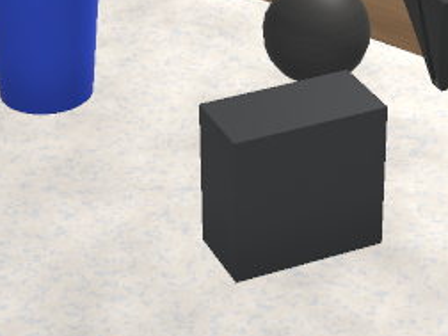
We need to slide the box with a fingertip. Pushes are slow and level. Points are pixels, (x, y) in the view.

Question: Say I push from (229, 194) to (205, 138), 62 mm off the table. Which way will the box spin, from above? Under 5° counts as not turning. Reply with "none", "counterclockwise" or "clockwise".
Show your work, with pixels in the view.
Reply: In the view, it goes mostly up.
The center of mass is at (292, 175). Projected to the push's height, it's at (292, 140).
The push's line passes left of the center of mass.
Pushing up, left of the center of mass, turns it clockwise.
Answer: clockwise
